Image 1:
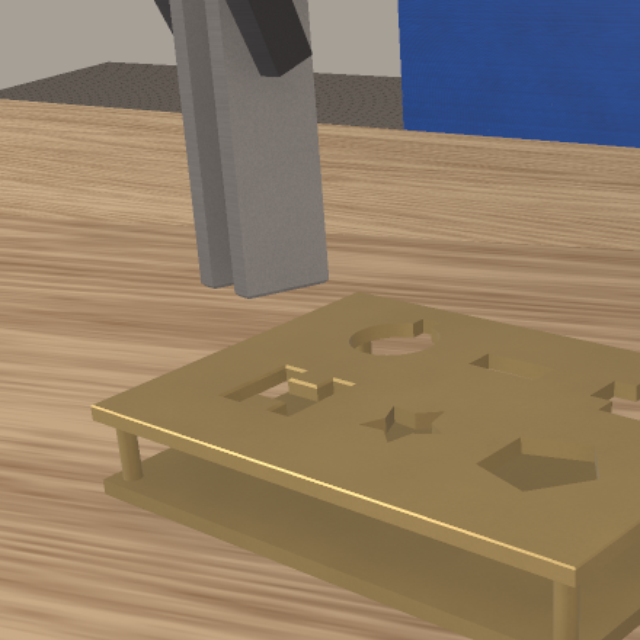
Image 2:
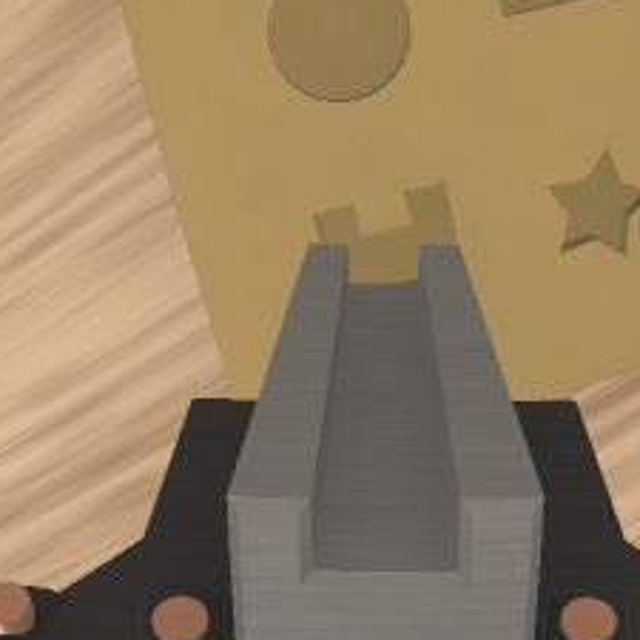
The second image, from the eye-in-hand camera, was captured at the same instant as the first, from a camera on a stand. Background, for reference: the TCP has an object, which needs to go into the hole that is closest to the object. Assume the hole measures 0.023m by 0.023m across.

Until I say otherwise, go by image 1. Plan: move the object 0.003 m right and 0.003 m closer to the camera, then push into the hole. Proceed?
No. Tilt the object's back end 6° closer to the camera, pivoting on its tip. Roll it 14° counterclockwise, as seen from its back end. Then make that move, and guide it straight in.
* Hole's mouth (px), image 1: (286, 389)
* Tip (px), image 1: (264, 284)
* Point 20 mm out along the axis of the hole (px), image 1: (279, 312)
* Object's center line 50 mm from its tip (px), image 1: (244, 67)
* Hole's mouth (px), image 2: (396, 261)
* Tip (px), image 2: (383, 315)
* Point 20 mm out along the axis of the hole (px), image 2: (408, 296)
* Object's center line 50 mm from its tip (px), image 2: (383, 447)
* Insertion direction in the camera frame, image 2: [-0.09, -0.16, 0.98]
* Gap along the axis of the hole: 0.026 m
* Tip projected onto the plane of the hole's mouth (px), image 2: (371, 265)
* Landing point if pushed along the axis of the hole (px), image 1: (274, 385)
